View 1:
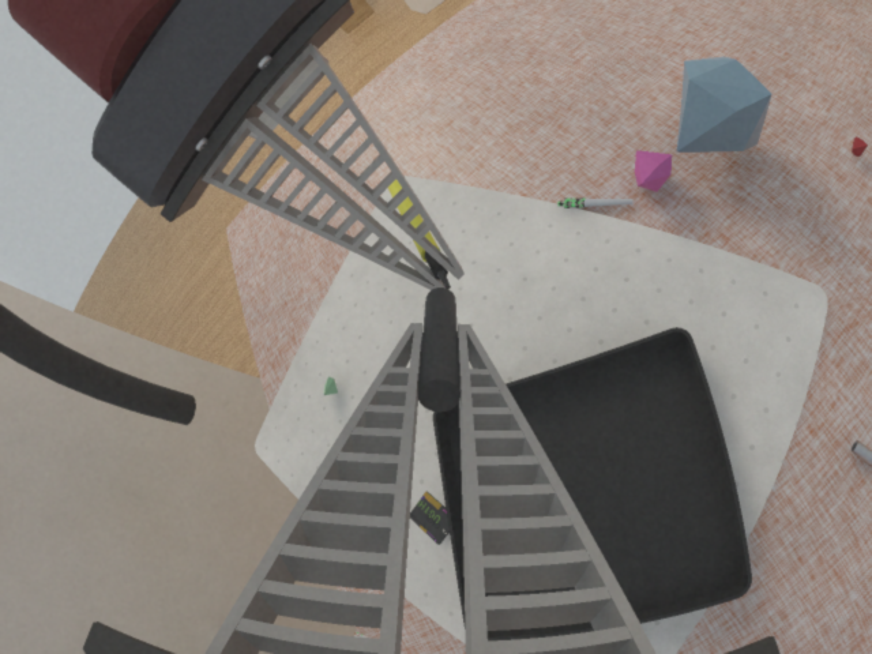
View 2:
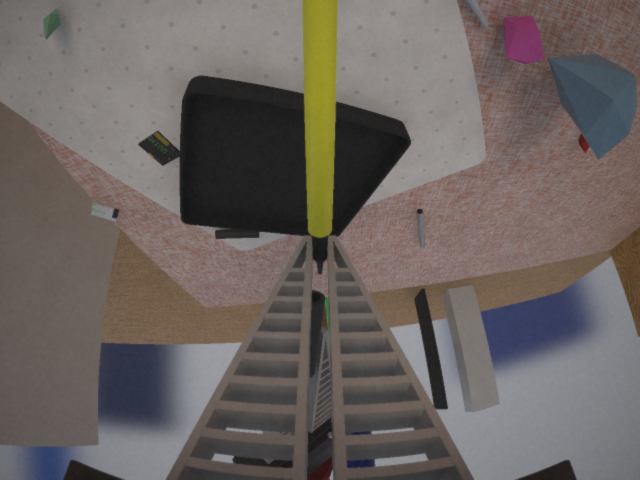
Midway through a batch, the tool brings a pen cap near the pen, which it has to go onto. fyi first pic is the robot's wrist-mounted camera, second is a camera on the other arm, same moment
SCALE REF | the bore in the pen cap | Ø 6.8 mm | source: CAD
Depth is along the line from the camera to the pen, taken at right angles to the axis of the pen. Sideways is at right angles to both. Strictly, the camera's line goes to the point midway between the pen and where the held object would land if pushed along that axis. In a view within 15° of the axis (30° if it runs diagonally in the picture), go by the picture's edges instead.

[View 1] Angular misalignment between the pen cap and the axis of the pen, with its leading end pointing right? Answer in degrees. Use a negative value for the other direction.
11
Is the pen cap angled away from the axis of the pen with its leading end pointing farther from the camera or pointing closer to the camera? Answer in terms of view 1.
Farther
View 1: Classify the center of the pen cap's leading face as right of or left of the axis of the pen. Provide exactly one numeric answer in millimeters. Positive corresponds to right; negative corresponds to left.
-4.6
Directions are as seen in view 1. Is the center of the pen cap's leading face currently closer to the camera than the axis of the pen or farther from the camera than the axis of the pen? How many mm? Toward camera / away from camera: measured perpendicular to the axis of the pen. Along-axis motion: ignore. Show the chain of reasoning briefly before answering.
View 1: leading end at (440, 300), pen at (448, 287)
View 2: leading end at (313, 296), pen at (319, 272)
Let g be the gap along the axis, d the offset away from view 1's camera, and s the offset to the right in view 1
s ≈ -4.6 mm
In view 1 it looks 2.8 mm out along the axis: 0.62 g + 0.78 d + 0.02 s = 2.8
In view 2 it looks 10.5 mm out along the axis: 0.63 g - 0.72 d - 0.27 s = 10.5
Solving: g = 9.9 mm, d = -4.2 mm
Final answer: 4.2 mm closer
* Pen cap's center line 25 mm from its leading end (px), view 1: (440, 339)
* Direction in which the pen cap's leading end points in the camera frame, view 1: [0.02, -0.52, 0.86]
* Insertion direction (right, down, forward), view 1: [-0.27, -0.62, 0.73]
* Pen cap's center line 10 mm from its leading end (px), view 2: (311, 314)
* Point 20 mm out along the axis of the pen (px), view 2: (319, 299)
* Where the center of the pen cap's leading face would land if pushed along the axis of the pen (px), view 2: (313, 283)
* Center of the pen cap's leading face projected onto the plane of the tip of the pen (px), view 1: (433, 284)
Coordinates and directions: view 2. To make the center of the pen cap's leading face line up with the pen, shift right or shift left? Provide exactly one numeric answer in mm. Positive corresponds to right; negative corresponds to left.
2.9
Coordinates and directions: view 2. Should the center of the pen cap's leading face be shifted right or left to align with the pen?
Right
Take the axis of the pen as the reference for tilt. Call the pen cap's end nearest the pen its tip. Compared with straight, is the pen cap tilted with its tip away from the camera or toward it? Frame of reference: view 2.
It's tilted with its tip away from the camera.
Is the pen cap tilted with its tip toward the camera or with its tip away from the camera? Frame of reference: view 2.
It's tilted 18° with its tip away from the camera.
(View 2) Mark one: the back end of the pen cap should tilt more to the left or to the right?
right
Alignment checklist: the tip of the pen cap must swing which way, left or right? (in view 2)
left
